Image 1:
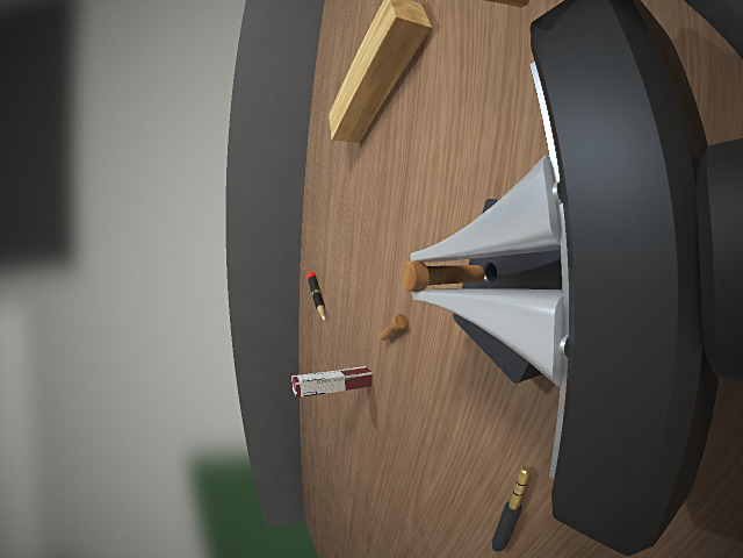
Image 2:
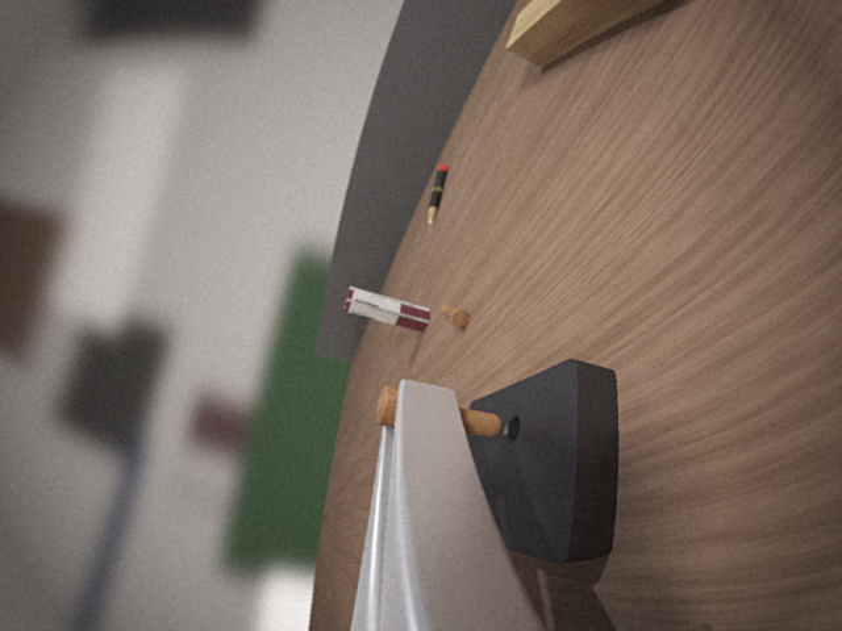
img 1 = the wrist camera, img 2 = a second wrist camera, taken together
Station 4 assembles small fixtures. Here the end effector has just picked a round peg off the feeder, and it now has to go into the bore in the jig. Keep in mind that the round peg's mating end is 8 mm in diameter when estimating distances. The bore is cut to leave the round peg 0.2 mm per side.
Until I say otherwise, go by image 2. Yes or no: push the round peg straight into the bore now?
Yes. It's lined up and straight, so slide it straight in.
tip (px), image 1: (482, 273)
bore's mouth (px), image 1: (489, 272)
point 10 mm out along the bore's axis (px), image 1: (474, 273)
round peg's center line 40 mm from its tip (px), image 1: (409, 276)
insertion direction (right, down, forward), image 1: [0.92, -0.04, 0.39]
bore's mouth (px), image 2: (511, 428)
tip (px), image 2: (500, 426)
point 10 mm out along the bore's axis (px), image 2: (486, 424)
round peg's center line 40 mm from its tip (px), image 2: (384, 405)
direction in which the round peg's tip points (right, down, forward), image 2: [0.94, 0.26, 0.22]
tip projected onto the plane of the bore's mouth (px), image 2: (511, 428)
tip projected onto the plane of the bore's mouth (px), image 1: (489, 272)
